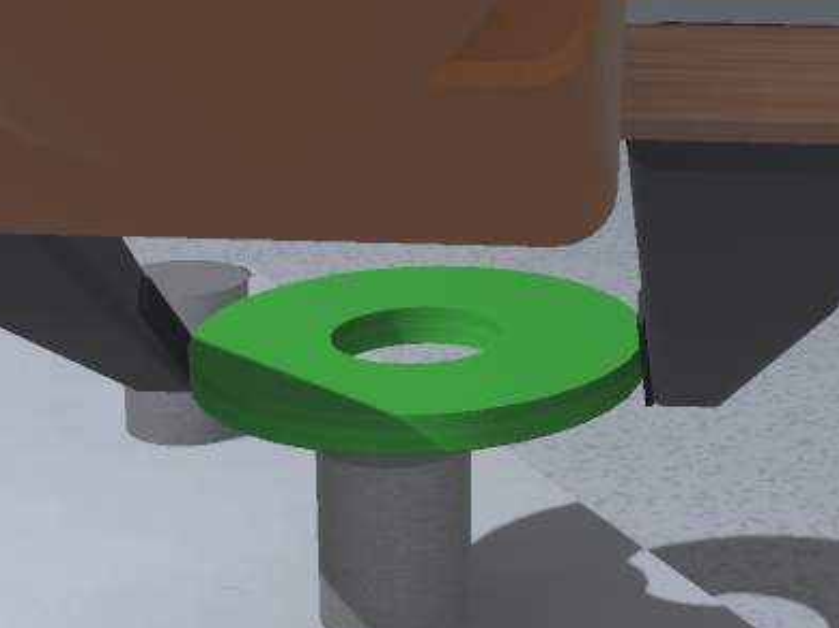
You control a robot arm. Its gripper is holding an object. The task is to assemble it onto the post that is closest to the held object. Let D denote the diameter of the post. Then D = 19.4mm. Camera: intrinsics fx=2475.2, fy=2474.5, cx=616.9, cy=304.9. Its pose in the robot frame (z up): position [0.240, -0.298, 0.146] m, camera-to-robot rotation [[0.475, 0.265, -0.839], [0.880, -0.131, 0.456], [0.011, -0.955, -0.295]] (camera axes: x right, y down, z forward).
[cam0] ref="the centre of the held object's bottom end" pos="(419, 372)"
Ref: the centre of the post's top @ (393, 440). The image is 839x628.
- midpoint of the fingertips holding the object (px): (426, 384)
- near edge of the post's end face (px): (393, 468)
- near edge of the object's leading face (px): (421, 455)
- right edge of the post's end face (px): (470, 439)
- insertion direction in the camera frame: [-0.01, 0.96, 0.29]
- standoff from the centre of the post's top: 10.1 mm
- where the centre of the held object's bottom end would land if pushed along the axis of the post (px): (420, 449)
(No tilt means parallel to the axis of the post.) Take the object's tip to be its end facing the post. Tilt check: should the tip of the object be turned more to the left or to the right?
left
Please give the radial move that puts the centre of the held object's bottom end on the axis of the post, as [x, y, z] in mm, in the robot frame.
[-4.2, -1.7, 0.0]
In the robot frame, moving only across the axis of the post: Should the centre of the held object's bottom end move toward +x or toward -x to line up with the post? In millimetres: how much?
4.2 mm -x
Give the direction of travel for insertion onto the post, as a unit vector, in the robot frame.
[0.00, 0.00, -1.00]
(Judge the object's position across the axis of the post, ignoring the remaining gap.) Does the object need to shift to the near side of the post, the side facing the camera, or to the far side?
far
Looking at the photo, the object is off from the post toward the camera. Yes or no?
Yes
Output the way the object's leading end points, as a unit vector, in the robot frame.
[-0.01, 0.03, -1.00]
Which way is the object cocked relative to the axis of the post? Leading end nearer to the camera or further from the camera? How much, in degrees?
1 degree further
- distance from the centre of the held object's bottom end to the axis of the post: 4.6 mm
